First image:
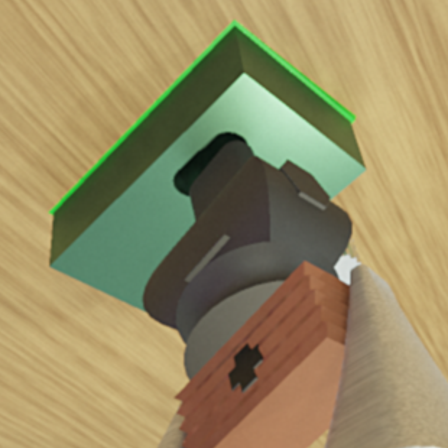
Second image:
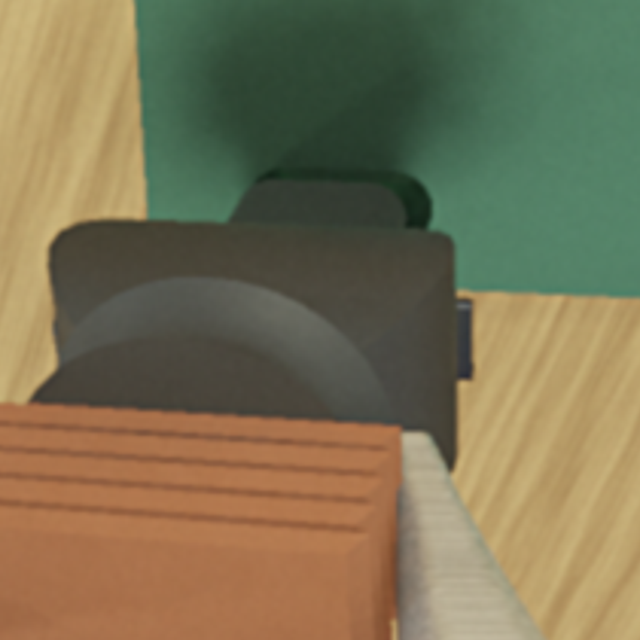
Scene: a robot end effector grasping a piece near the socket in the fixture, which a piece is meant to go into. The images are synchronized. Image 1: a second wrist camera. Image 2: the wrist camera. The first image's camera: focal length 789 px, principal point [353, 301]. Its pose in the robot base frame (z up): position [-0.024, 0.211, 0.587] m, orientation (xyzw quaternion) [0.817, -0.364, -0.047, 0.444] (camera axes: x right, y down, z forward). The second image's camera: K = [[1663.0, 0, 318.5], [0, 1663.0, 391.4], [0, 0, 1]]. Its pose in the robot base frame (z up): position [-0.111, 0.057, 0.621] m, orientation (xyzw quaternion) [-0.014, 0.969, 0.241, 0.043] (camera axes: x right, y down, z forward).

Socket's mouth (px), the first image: [210, 165]
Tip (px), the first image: [220, 172]
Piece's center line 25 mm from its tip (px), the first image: [242, 245]
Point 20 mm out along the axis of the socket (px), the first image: [218, 227]
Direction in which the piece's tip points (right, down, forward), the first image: [-0.28, -0.67, 0.69]
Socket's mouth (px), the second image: [340, 207]
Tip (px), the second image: [323, 211]
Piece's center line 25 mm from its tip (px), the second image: [269, 326]
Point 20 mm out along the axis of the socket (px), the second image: [323, 297]
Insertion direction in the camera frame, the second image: [0.09, -0.53, 0.84]
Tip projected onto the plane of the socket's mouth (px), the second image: [325, 197]
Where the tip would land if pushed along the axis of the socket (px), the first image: [219, 163]
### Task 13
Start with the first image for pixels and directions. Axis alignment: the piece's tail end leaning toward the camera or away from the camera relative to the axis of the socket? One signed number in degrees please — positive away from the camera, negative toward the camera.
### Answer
-4
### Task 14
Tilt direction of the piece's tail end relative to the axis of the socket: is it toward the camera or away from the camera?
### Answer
Toward
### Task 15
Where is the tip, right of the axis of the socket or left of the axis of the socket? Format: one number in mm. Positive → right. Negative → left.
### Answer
1.9
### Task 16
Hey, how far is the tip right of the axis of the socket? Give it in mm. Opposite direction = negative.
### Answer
1.9
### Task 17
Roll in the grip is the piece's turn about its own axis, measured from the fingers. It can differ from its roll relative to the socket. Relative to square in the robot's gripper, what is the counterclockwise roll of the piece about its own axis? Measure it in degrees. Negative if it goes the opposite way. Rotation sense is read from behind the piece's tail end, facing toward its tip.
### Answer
3
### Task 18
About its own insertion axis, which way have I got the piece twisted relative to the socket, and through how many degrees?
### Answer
Counterclockwise, through 3 degrees.
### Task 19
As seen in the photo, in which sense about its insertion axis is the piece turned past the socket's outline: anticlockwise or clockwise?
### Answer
anticlockwise
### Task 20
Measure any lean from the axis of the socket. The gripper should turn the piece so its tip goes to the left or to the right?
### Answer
So the tip goes to the right.
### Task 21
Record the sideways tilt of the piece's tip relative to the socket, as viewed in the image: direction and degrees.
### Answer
Left, 5°
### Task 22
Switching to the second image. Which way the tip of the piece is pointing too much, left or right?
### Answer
It points too much to the right.
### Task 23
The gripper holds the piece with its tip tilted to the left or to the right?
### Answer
The tip is tilted to the right.
